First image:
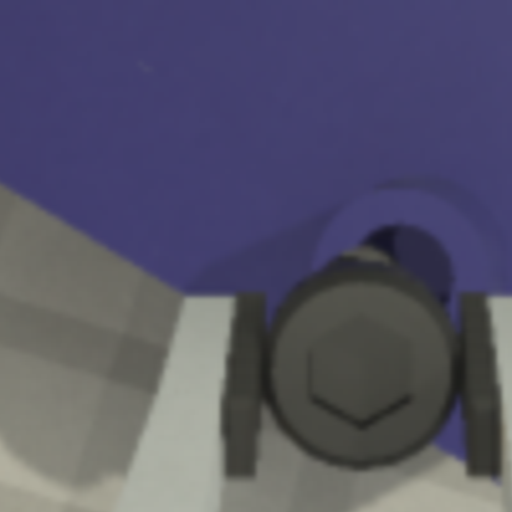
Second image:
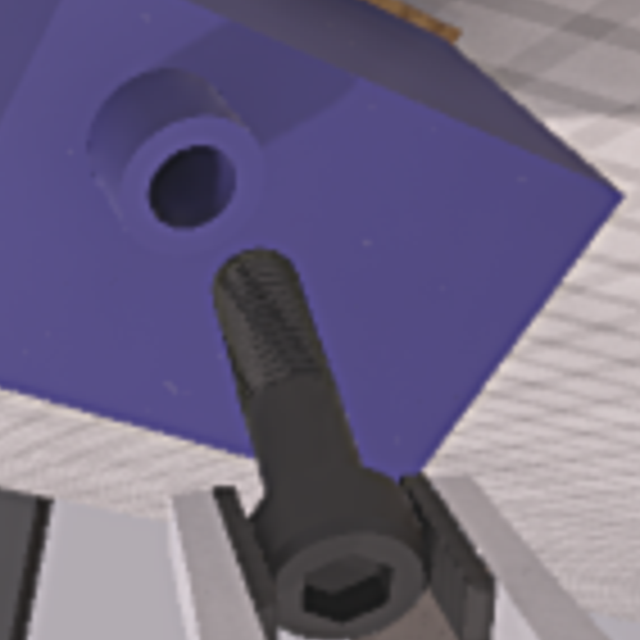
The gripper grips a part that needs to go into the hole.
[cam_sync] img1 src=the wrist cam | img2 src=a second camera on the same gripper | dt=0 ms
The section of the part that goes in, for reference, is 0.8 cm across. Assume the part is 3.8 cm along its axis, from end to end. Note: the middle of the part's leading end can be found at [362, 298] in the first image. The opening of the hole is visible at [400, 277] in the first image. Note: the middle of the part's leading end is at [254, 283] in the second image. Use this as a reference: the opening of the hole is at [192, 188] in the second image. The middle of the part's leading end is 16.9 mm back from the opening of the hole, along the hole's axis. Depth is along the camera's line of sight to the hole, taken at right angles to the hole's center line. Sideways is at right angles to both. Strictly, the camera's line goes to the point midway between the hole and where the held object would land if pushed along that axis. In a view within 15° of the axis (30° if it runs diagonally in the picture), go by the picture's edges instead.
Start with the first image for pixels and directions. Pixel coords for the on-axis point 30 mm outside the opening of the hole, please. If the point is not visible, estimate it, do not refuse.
[326, 334]
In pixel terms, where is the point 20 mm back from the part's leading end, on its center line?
[361, 332]
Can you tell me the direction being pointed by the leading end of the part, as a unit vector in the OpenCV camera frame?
[0.00, -0.06, 1.00]
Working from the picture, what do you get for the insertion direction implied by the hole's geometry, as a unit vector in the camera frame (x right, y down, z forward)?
[0.19, -0.08, 0.98]
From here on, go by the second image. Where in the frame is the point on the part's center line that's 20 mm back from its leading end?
[297, 425]
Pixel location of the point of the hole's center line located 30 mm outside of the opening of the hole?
[312, 358]
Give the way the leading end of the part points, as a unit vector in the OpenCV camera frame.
[-0.06, -0.65, 0.76]
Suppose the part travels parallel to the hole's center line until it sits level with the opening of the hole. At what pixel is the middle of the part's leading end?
[191, 194]
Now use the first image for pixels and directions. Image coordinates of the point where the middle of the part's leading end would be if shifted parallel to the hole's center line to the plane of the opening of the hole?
[401, 270]
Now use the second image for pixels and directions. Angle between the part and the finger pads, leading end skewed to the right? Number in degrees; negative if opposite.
0
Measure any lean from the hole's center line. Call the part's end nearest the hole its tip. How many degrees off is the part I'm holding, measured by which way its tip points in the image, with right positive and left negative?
10°
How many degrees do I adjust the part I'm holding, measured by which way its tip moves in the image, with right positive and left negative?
-10°
